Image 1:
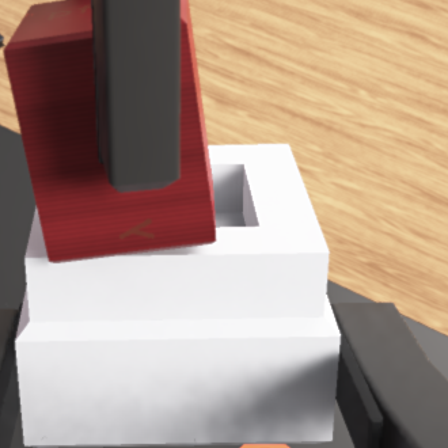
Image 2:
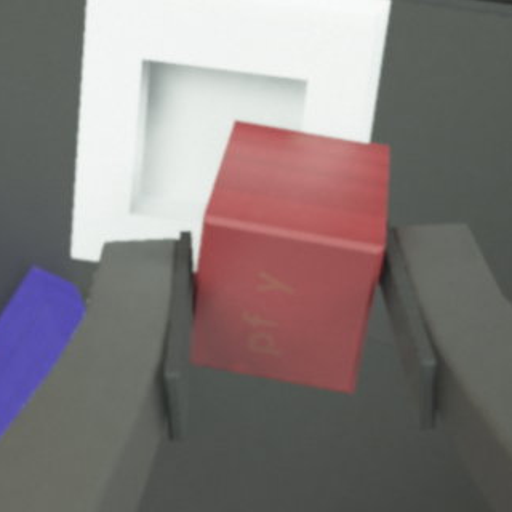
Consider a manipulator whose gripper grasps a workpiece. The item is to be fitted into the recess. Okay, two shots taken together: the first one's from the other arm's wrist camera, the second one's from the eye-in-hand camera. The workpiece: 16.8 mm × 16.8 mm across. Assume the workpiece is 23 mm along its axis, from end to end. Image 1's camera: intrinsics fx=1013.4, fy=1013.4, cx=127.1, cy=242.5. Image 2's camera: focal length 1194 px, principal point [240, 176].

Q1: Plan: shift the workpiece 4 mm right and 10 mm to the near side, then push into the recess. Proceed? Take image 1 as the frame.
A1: Not yet. That move goes the wrong way. Swing the workpiece's tail end 8° right, pivoting on its leading end. Twist it 2° counterclockwise, as seen from its tail end. Move the workpiece 4 mm right and 10 mm to the far side. Then slide it straight in.
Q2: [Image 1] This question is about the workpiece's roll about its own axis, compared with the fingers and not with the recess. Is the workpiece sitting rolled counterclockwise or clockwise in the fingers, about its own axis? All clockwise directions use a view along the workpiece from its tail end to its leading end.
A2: clockwise
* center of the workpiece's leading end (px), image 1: [136, 221]
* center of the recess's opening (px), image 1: [171, 194]
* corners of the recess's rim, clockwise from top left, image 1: [95, 166], [243, 163], [260, 226], [89, 230]
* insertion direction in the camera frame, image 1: [0.03, 0.90, 0.44]
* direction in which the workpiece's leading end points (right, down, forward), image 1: [0.16, 0.89, 0.42]
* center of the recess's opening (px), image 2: [216, 148]
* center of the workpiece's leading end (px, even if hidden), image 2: [299, 198]
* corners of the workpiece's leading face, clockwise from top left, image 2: [239, 122], [383, 147], [357, 271], [221, 246]
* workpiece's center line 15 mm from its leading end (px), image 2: [287, 268]
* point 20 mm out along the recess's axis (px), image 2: [191, 212]
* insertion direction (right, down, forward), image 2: [0.10, -0.32, 0.94]
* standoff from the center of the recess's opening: 1 mm
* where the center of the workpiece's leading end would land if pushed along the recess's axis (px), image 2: [300, 194]
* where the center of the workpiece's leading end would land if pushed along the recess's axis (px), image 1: [136, 232]
